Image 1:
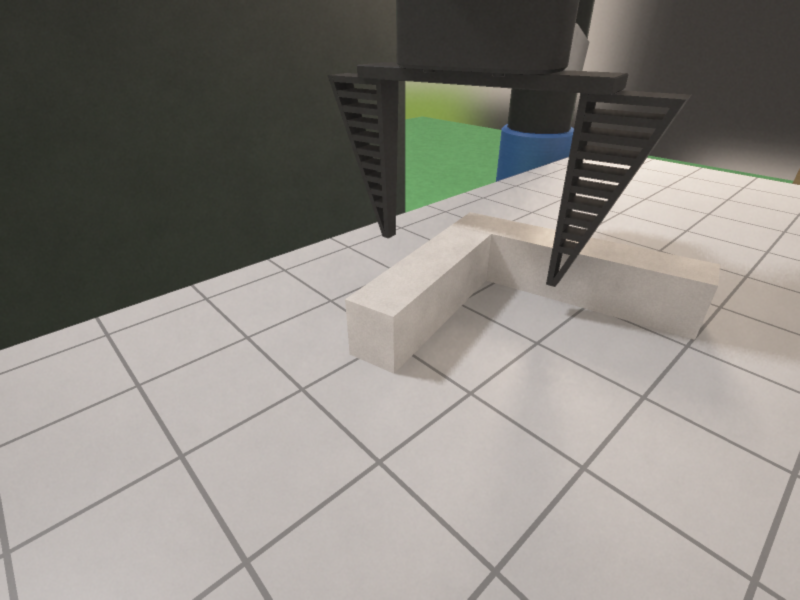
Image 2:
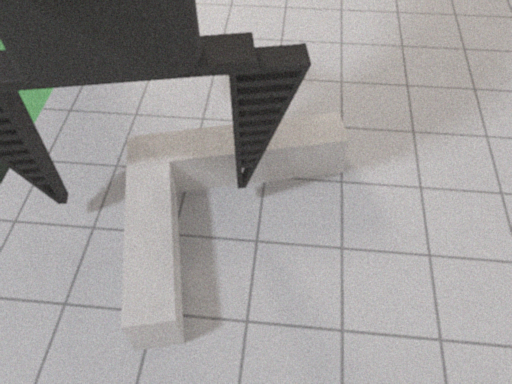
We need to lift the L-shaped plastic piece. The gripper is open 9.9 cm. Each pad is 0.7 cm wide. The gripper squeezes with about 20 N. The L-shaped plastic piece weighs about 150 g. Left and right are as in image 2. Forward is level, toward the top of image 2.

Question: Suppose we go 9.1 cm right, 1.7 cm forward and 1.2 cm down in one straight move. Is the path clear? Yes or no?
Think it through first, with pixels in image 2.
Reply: Path of the gripper's tip: (153, 191) to (305, 179)
Height above the table: 1.7 cm to 0.5 cm
After 3.7 cm, a finger hits the L-shaped plastic piece at (126, 168).
Answer: No
